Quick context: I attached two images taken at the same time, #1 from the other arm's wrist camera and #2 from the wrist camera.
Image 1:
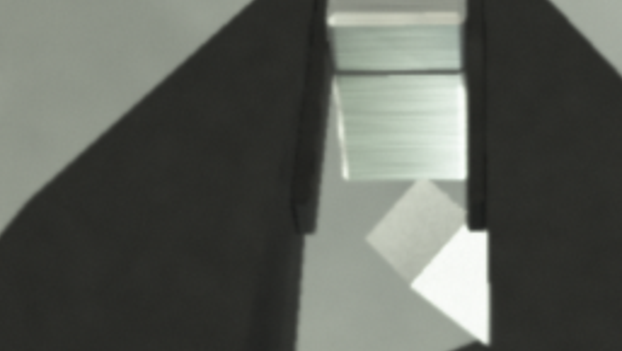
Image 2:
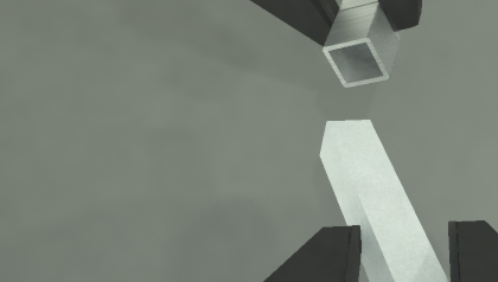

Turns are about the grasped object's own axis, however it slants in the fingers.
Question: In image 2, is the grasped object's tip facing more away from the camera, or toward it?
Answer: Away
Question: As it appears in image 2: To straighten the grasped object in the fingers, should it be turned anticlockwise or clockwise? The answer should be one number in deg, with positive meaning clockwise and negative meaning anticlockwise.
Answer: -18.9
